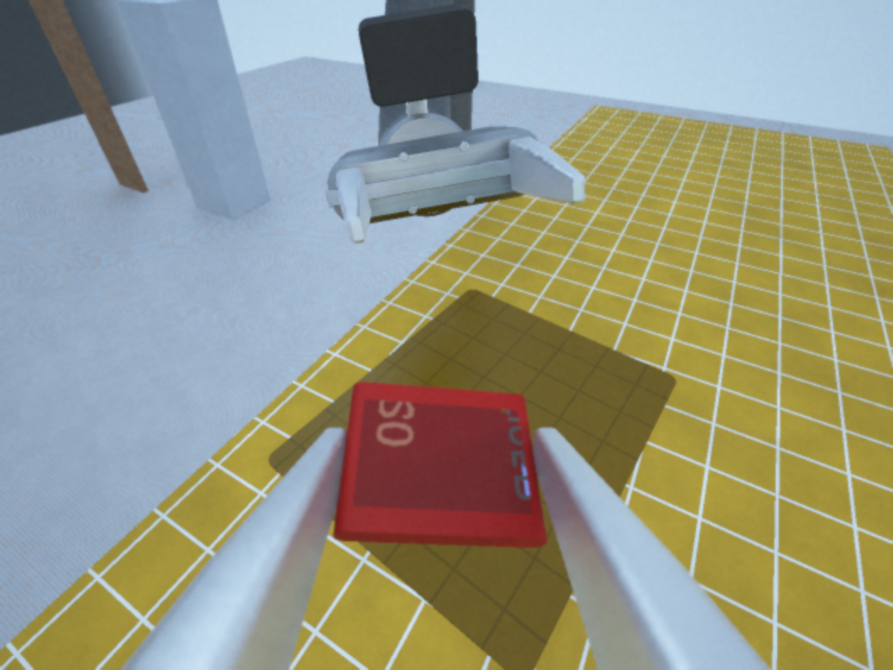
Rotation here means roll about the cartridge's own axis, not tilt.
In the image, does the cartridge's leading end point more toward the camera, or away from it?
away
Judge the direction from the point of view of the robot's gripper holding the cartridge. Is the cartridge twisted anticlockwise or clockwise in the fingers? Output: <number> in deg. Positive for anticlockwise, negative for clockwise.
-8.7
